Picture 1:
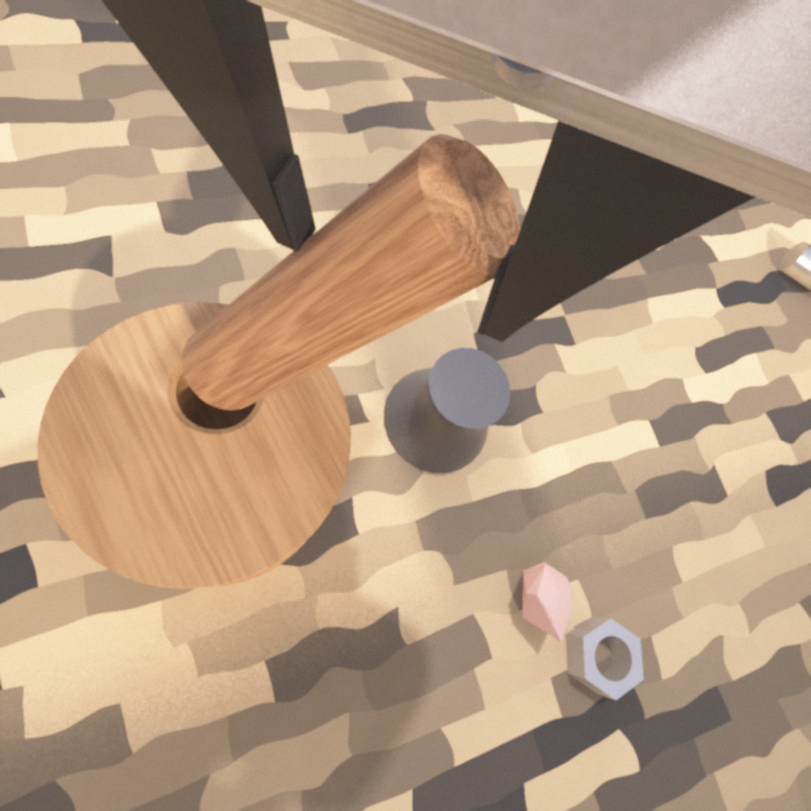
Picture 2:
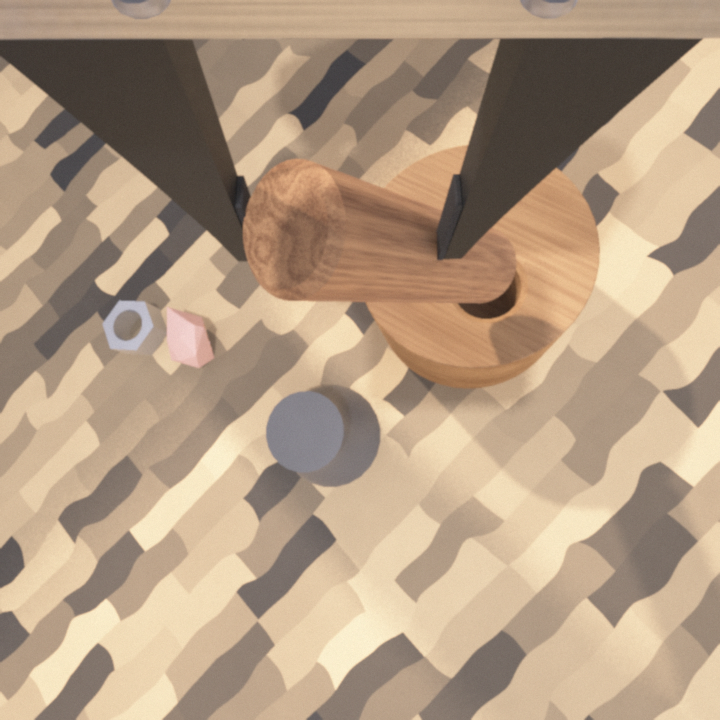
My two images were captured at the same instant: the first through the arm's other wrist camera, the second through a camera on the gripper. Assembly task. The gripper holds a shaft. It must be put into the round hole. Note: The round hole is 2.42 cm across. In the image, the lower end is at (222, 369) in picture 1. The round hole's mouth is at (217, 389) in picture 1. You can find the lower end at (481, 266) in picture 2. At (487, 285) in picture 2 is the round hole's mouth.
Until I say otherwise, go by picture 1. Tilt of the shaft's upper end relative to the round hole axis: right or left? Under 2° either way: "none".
Right
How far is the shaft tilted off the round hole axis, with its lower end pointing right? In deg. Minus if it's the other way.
-28
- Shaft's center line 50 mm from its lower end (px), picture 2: (403, 252)
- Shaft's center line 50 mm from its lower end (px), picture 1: (329, 298)
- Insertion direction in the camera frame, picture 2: [0.18, 0.18, 0.97]
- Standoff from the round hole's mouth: 20.5 mm
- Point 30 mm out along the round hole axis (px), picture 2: (494, 251)
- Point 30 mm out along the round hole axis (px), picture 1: (206, 351)
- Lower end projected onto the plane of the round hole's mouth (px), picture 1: (227, 393)
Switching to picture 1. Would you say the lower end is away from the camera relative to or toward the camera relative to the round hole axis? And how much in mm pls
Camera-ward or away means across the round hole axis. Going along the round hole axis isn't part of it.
Toward, 1.9 mm
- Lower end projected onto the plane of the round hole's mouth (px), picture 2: (477, 287)
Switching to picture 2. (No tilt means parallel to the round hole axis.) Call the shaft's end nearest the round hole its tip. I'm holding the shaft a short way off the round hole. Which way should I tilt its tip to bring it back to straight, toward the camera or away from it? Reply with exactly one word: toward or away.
toward
